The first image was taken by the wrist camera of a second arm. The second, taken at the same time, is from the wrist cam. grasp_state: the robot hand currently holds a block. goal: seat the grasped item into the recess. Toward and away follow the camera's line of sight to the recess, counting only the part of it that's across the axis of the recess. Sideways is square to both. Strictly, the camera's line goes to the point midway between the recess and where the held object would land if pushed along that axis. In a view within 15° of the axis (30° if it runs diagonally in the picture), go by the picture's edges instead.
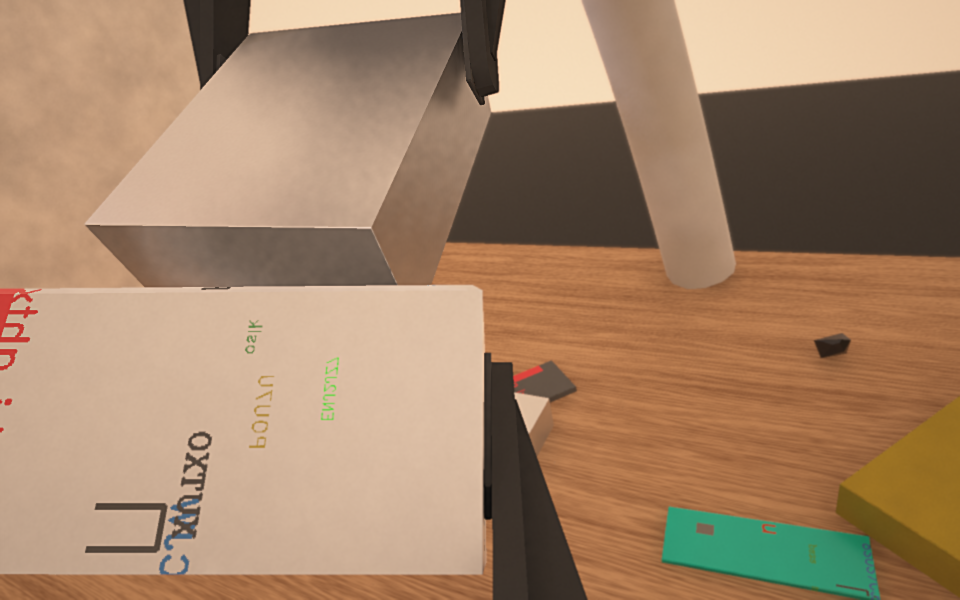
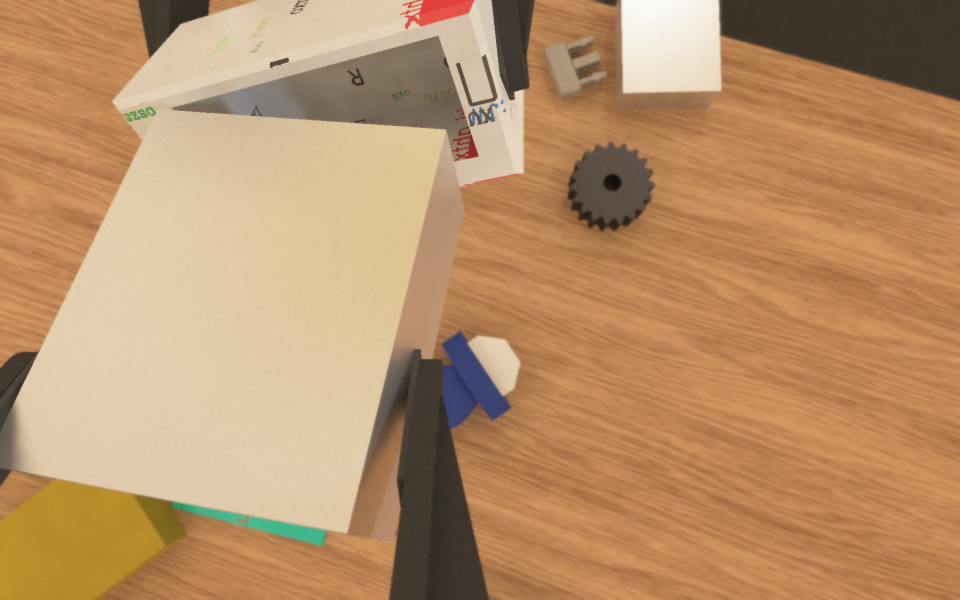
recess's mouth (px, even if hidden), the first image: (242, 322)
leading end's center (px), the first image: (252, 276)
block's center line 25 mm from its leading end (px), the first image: (303, 189)
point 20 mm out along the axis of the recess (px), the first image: (257, 226)
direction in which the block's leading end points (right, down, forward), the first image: [-0.21, 0.78, -0.59]
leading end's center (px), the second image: (320, 161)
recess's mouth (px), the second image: (328, 132)
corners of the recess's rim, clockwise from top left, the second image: (171, 107), (438, 35), (478, 156), (244, 207)
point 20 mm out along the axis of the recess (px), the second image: (306, 187)
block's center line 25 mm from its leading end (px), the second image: (284, 265)
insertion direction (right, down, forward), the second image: [0.05, -0.75, 0.66]
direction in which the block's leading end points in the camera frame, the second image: [0.17, -0.91, 0.39]
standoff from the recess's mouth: 0.010 m
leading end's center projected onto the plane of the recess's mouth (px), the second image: (330, 136)
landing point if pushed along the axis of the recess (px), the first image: (245, 324)

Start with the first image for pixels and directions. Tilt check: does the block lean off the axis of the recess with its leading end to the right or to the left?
left

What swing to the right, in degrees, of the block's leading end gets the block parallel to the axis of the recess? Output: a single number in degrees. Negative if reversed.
17

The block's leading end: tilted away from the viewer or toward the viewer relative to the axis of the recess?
toward

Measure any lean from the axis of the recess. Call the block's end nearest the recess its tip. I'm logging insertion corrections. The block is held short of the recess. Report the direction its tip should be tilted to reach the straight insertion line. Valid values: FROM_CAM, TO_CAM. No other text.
FROM_CAM

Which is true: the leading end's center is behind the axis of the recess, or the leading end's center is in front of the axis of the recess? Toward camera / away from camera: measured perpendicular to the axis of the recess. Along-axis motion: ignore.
behind

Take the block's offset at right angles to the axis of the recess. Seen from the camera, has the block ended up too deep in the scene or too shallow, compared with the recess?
Too deep

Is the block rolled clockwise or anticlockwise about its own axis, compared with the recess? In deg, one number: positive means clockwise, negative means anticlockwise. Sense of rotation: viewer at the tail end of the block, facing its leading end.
12

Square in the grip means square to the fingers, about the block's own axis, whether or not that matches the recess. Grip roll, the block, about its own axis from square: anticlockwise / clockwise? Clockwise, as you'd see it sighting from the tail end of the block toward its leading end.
anticlockwise

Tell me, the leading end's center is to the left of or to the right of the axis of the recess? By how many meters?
0.000 m

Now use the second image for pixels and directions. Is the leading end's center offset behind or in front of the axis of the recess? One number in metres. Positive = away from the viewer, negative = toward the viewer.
0.001

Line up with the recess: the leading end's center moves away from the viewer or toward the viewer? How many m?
0.001 m toward
